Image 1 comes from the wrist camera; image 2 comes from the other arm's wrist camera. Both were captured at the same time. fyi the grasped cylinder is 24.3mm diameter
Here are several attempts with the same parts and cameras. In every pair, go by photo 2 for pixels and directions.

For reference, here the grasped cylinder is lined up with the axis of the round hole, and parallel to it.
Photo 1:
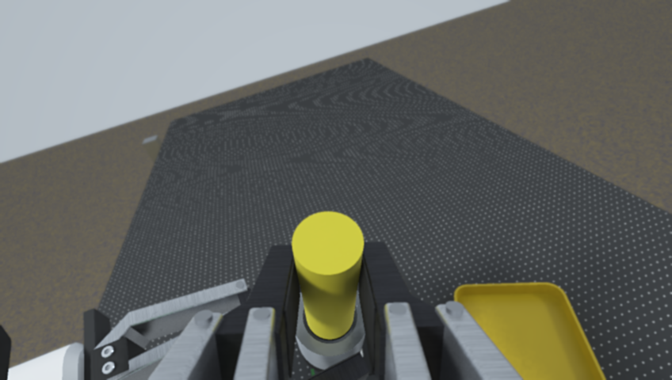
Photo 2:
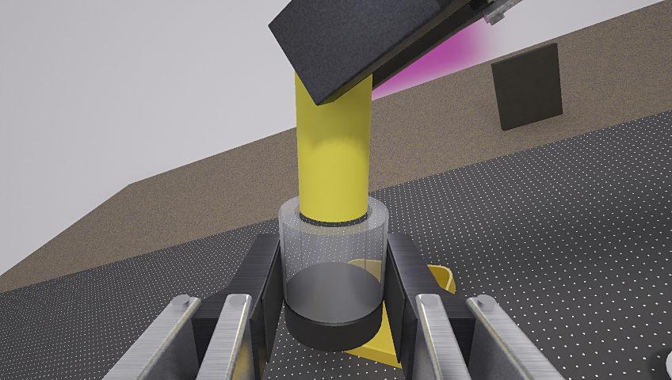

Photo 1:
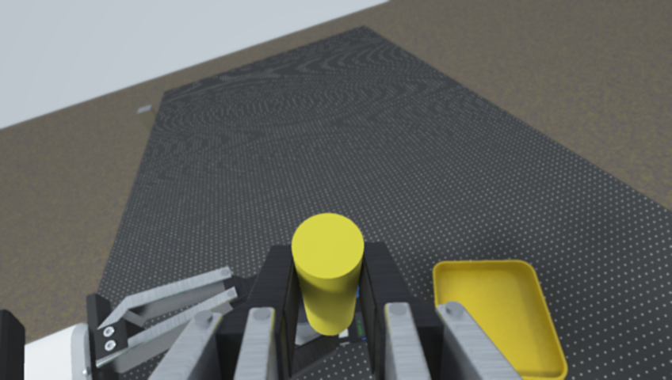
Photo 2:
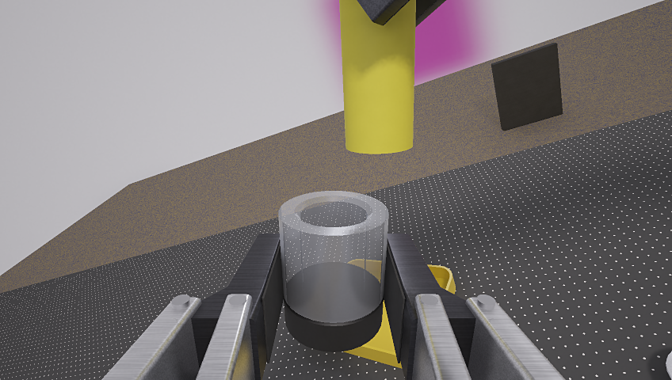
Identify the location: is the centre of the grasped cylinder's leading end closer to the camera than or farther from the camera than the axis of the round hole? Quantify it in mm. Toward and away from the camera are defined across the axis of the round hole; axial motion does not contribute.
Farther, 11.2 mm
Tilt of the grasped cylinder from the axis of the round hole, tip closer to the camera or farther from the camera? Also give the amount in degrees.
Closer, 1 degree
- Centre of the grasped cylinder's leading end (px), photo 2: (378, 146)
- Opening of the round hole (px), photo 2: (333, 209)

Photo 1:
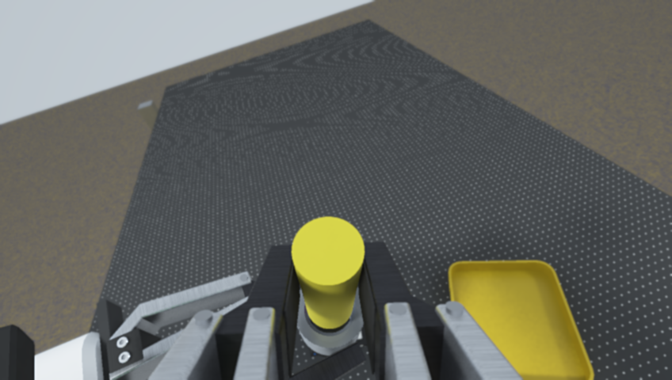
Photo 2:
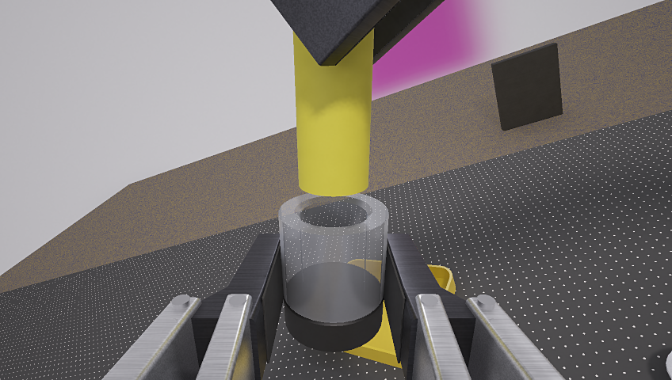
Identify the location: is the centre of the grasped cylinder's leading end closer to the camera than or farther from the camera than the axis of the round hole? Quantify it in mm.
0.0 mm
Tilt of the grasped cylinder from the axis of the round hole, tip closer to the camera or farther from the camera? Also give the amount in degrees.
0 degrees
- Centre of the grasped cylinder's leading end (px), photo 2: (333, 183)
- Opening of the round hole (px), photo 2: (333, 209)

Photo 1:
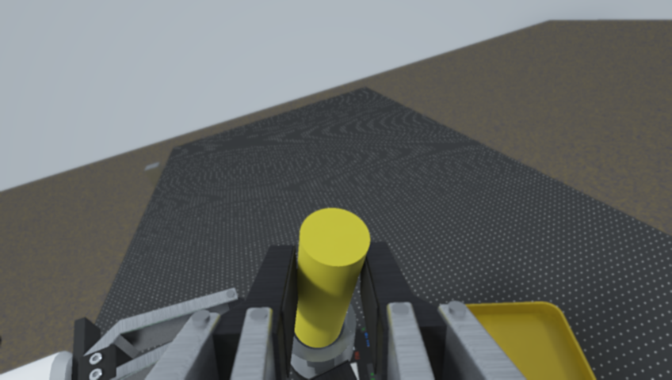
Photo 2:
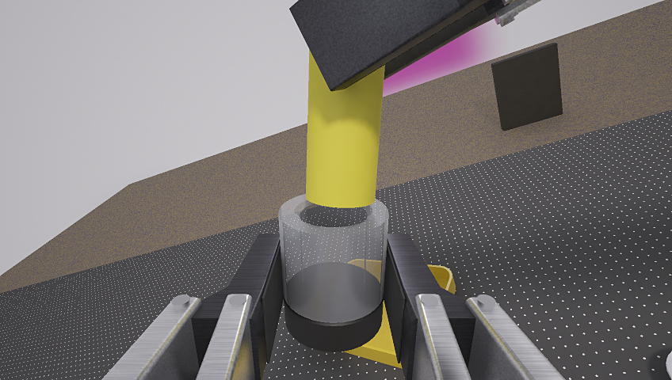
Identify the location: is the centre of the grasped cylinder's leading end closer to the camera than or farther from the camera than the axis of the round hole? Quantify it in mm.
Closer, 1.1 mm
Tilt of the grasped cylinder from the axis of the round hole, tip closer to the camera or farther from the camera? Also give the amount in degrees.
Closer, 6 degrees
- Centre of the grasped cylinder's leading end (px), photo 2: (340, 197)
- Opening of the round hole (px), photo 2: (333, 209)

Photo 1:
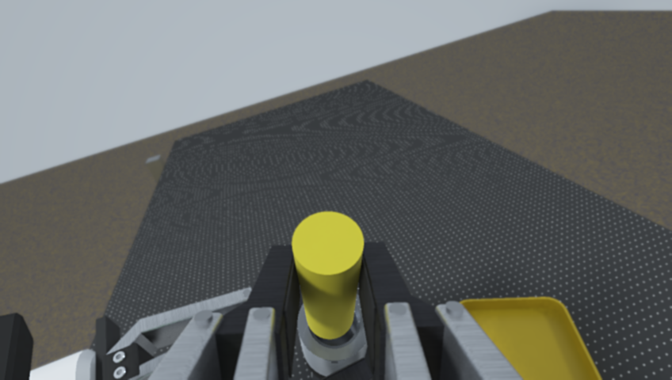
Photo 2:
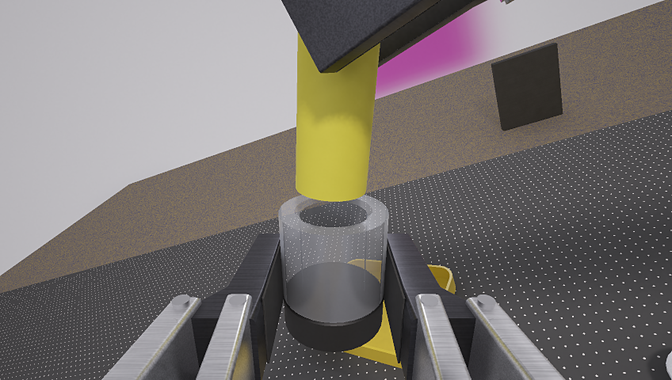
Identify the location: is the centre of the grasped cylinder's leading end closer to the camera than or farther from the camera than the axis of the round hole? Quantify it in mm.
Closer, 2.1 mm
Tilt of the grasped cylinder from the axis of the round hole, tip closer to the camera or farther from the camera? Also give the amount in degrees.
Farther, 1 degree
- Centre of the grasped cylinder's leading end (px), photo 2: (330, 187)
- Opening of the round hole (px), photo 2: (333, 209)

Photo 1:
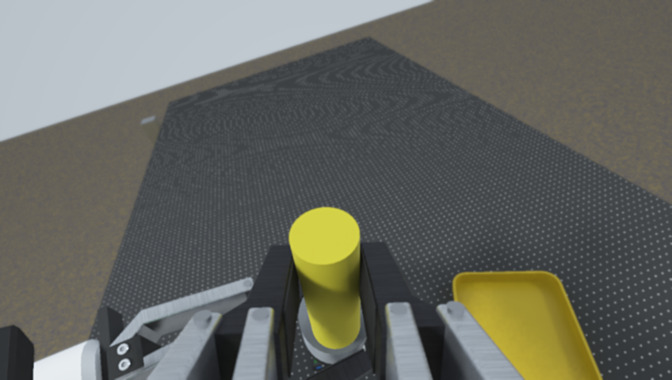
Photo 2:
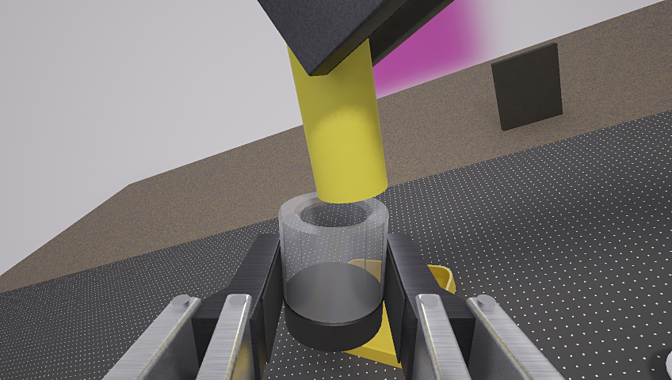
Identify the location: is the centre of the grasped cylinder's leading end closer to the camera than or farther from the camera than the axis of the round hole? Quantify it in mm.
Closer, 2.5 mm
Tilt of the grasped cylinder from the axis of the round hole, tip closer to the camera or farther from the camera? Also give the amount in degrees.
Closer, 1 degree
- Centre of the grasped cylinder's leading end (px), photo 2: (352, 189)
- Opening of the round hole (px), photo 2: (333, 209)
